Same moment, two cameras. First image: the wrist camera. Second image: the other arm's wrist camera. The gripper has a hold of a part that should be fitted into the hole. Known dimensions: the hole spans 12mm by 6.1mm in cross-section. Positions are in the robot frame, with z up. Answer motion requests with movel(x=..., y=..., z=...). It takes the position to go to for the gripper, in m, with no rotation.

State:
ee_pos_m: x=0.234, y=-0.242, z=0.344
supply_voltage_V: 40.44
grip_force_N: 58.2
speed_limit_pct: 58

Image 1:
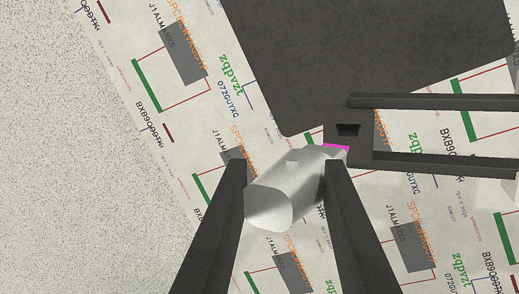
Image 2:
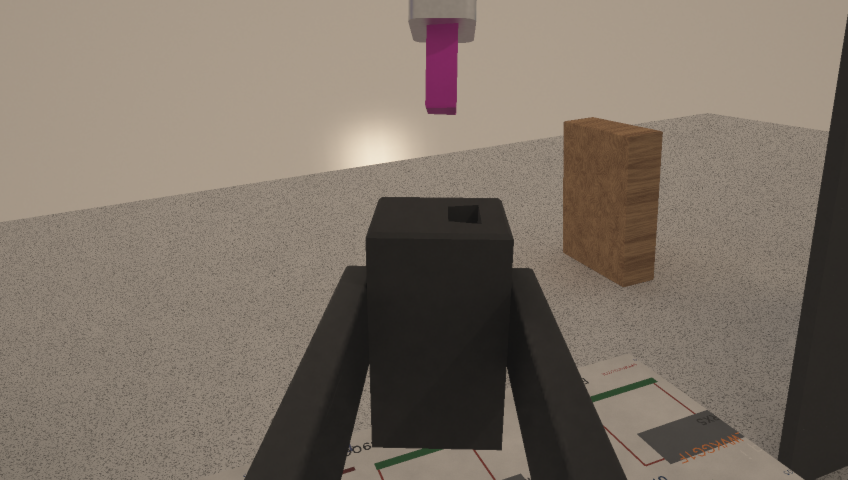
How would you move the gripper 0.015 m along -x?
movel(x=0.219, y=-0.242, z=0.344)
